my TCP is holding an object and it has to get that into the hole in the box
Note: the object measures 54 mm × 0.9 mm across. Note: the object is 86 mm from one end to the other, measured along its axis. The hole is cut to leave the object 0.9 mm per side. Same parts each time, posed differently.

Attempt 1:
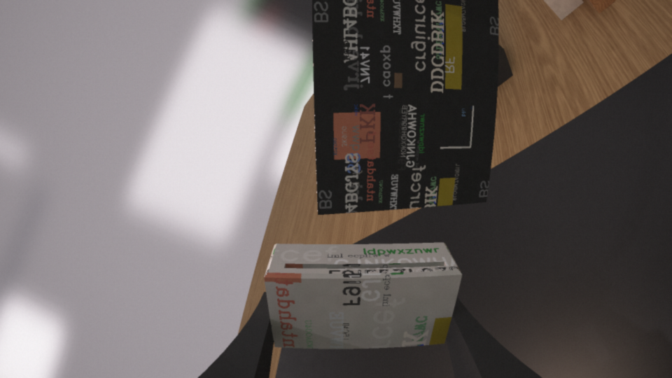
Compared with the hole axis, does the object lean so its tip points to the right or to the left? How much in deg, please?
1° right
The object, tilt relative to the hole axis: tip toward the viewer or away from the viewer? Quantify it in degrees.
1° toward
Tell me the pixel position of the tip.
(408, 208)
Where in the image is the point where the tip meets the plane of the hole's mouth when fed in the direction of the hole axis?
(401, 273)
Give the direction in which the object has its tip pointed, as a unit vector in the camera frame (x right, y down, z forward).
[0.02, 0.94, 0.34]

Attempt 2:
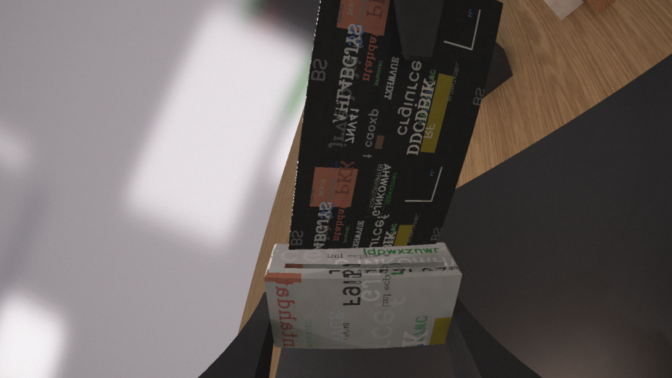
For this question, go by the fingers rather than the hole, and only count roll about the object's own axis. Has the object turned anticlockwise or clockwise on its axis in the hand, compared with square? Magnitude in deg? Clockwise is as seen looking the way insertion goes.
15° anticlockwise
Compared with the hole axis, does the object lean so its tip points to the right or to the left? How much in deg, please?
9° left
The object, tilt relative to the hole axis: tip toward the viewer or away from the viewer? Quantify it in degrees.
4° away
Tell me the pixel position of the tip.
(368, 247)
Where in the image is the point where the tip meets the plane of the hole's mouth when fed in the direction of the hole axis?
(367, 262)
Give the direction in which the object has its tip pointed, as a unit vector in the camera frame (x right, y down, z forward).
[-0.15, 0.89, 0.44]

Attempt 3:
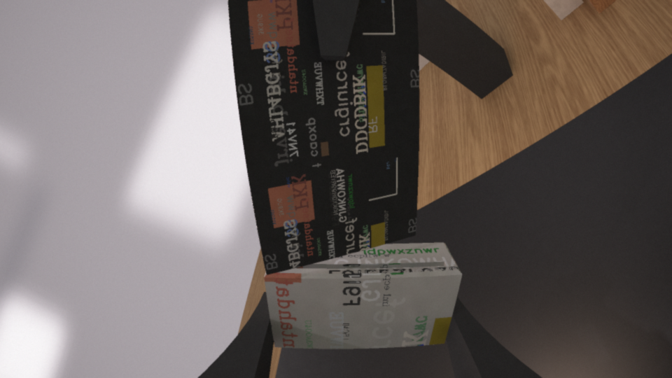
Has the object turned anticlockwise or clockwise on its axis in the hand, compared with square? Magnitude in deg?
24° anticlockwise
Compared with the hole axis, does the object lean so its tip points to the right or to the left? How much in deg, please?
3° right
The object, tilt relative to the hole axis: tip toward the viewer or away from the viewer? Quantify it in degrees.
2° away
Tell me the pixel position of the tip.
(345, 254)
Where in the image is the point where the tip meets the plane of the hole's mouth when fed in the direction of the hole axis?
(345, 265)
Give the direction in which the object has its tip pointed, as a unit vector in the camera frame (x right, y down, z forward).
[0.06, 0.92, 0.39]

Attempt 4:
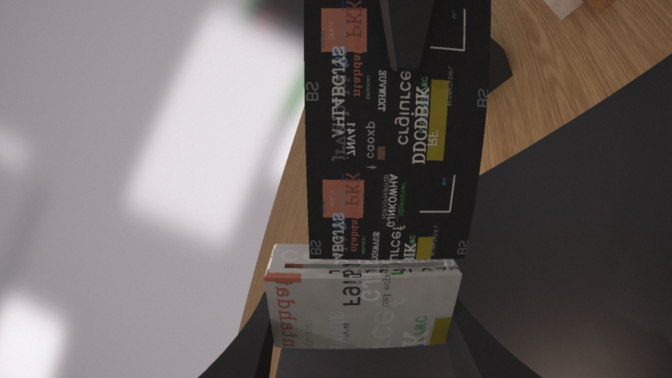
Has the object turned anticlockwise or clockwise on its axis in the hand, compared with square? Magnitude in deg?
10° clockwise
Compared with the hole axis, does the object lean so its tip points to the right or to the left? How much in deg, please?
0°
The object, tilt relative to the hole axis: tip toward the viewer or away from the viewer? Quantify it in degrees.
0°
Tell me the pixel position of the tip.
(389, 259)
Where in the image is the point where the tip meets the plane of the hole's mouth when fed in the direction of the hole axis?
(388, 264)
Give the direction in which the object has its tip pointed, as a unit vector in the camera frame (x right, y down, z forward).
[0.00, 0.93, 0.36]

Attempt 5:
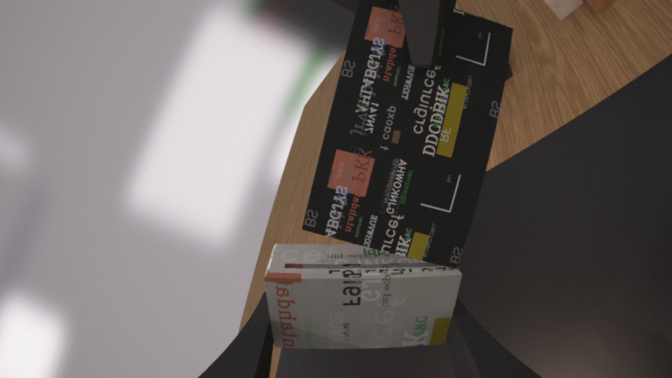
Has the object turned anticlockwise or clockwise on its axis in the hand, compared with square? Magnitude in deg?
22° anticlockwise
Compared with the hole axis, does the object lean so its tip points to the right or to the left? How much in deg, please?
12° left
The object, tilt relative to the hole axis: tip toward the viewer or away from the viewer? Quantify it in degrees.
15° toward
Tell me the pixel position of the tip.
(380, 250)
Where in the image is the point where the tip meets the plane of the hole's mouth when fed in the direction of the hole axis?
(379, 265)
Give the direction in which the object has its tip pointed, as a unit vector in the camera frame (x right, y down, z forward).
[-0.24, 0.96, 0.12]

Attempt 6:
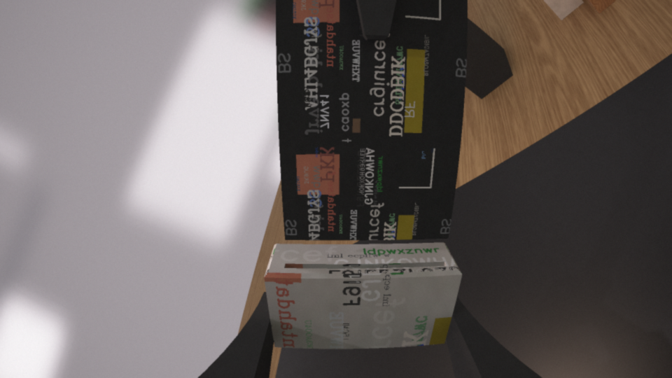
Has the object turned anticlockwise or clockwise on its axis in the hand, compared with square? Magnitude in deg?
0°
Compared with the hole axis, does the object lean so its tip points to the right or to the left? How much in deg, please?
0°
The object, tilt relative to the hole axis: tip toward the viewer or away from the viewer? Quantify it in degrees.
0°
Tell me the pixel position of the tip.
(368, 239)
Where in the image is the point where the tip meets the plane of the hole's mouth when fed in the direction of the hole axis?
(367, 266)
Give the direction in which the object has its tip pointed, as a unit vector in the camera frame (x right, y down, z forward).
[0.00, 0.93, 0.36]

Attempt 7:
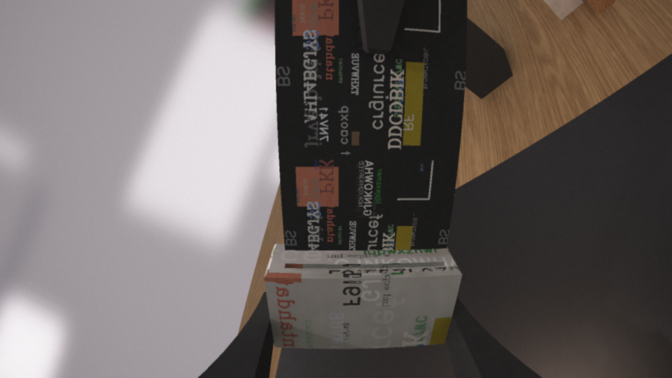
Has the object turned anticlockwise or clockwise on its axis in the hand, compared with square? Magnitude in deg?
6° clockwise
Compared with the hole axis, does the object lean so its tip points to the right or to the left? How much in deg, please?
0°
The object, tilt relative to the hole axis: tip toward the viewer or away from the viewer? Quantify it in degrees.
0°
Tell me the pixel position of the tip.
(367, 250)
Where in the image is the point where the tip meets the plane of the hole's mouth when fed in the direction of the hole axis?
(366, 266)
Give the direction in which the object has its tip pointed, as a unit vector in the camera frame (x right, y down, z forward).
[0.00, 0.93, 0.36]

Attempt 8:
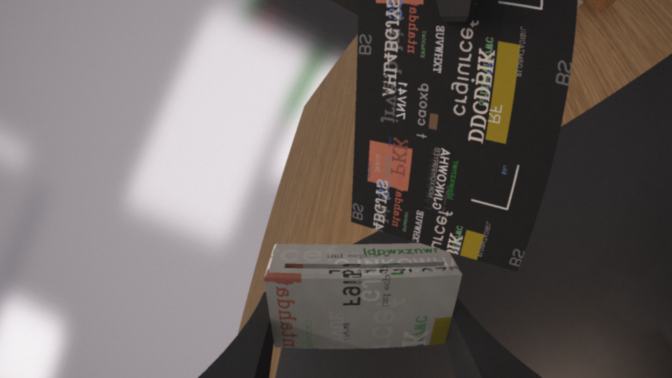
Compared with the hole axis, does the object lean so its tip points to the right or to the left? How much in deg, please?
2° left
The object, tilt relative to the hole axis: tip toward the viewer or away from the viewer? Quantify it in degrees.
5° away
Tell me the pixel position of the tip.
(431, 246)
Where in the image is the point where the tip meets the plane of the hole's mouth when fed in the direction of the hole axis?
(425, 283)
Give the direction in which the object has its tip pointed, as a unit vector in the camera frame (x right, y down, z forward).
[-0.02, 0.89, 0.45]
